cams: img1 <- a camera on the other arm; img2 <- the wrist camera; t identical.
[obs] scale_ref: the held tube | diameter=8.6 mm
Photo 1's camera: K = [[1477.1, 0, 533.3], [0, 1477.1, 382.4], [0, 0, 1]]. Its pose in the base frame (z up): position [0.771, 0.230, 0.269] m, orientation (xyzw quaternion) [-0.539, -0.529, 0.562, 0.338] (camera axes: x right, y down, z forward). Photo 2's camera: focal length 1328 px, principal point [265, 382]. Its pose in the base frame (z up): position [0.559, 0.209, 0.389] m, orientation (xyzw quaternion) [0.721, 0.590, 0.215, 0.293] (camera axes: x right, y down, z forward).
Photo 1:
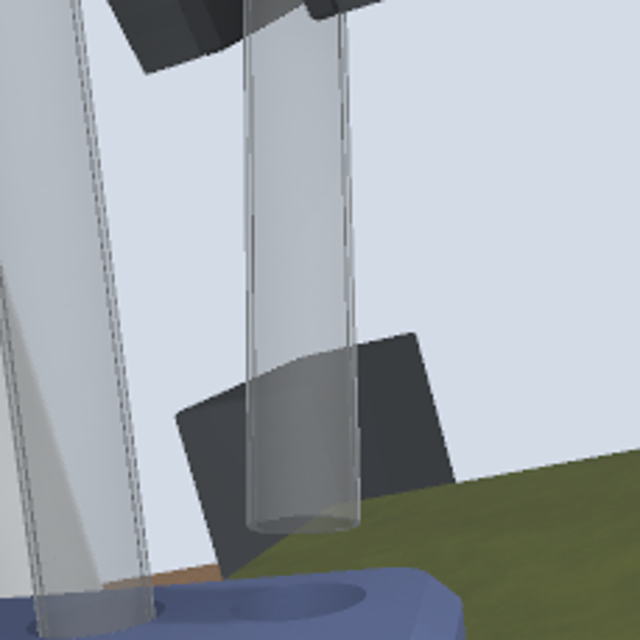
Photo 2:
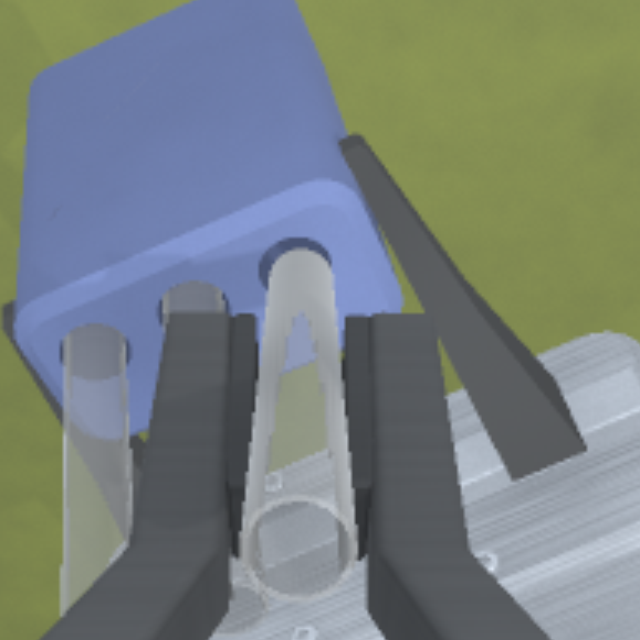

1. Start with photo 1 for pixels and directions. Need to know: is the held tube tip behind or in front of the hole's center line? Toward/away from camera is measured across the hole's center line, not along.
Behind

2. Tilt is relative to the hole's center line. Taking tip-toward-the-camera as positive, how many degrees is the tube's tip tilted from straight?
21 degrees

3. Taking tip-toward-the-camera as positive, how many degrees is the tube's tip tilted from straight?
21 degrees

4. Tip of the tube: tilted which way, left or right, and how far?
5° to the left
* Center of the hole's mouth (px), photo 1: [299, 601]
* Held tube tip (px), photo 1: [304, 525]
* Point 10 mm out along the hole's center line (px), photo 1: [285, 473]
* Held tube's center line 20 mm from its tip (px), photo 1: [300, 278]
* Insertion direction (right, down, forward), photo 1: [0.08, 0.99, 0.13]
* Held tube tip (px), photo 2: [301, 280]
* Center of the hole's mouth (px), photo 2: [295, 268]
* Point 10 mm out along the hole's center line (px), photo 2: [304, 309]
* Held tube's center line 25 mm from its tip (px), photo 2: [300, 328]
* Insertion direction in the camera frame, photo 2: [-0.11, -0.61, 0.78]
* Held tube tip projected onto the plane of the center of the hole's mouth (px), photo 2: [295, 258]
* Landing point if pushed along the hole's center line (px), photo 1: [312, 595]

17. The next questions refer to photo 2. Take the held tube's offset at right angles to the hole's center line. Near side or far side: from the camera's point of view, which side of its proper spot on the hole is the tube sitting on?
Near side

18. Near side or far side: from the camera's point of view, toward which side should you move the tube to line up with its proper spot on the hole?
Far side
